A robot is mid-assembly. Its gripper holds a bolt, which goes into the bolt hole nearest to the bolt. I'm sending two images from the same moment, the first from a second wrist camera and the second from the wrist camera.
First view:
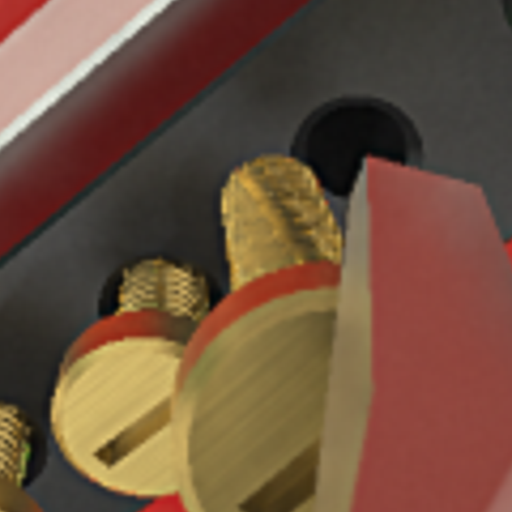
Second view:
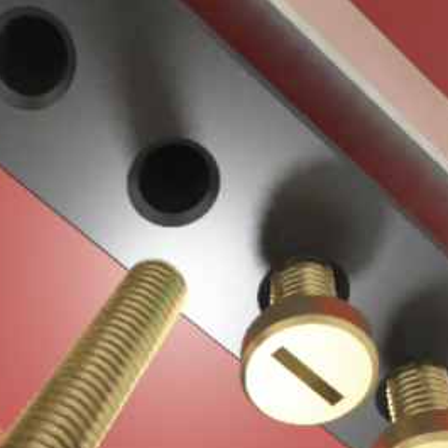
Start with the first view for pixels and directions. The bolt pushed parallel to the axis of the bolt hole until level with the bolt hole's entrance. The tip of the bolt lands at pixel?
(273, 138)
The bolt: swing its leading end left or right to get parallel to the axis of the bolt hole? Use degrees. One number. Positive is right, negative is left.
4
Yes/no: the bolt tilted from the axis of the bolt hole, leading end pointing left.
Yes
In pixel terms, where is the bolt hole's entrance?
(356, 158)
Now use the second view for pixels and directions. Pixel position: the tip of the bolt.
(156, 288)
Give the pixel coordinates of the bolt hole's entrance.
(172, 183)
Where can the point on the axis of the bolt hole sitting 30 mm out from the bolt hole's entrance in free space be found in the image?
(155, 279)
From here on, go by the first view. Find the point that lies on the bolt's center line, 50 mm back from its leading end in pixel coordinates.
(318, 379)
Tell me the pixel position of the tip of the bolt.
(273, 203)
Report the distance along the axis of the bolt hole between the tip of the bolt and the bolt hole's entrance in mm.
15.8 mm
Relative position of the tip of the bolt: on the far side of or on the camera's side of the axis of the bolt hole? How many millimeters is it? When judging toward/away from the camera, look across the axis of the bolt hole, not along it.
Camera's side, 2.8 mm
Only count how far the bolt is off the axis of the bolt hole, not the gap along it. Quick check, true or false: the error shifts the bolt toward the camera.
True
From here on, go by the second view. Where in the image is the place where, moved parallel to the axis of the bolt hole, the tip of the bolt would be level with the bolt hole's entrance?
(165, 239)
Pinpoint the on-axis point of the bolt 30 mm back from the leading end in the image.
(82, 396)
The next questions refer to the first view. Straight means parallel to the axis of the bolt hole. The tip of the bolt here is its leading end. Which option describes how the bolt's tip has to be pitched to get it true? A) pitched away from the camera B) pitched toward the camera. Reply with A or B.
B
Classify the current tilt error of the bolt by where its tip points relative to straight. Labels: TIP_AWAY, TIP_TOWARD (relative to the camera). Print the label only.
TIP_AWAY
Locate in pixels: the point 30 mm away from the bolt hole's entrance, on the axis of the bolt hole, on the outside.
(372, 294)
